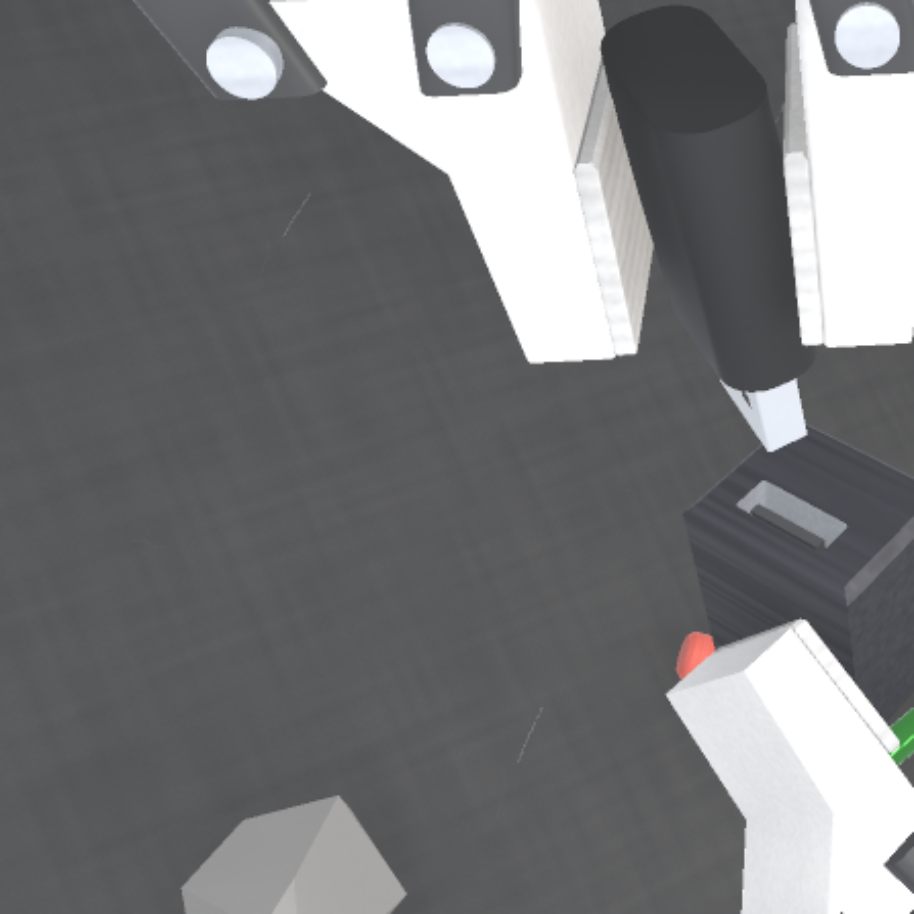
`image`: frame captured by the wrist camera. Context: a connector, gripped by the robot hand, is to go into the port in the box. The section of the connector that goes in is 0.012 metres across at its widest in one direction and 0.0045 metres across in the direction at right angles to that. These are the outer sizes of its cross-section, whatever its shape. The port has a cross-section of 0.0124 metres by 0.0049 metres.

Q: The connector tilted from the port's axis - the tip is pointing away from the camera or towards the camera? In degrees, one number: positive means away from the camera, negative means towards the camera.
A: 6
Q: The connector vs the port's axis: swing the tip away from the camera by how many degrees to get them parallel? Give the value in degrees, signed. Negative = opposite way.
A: -6
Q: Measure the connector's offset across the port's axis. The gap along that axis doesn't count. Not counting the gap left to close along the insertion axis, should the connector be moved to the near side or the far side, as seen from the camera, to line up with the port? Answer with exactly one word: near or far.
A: near
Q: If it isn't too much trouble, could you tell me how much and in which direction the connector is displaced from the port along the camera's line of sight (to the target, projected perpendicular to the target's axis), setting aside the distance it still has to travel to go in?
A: 3.2 mm away from the camera
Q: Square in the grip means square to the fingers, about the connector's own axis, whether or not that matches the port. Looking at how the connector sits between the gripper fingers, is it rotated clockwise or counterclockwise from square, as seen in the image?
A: Counterclockwise
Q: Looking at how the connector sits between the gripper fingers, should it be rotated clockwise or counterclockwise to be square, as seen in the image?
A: Clockwise
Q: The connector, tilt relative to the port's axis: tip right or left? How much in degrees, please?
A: 3° right
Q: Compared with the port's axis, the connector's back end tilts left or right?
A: Left
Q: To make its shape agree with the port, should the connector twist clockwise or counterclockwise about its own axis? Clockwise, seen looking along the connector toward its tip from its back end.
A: Counterclockwise
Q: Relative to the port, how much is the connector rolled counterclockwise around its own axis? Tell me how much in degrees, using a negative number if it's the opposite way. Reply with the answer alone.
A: -24
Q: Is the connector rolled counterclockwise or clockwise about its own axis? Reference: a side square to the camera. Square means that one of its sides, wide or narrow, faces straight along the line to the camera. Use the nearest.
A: Counterclockwise
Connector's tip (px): [762, 407]
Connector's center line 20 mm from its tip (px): [729, 266]
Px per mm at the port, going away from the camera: 6.6
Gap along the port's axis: 13.5 mm
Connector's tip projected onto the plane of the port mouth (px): [777, 496]
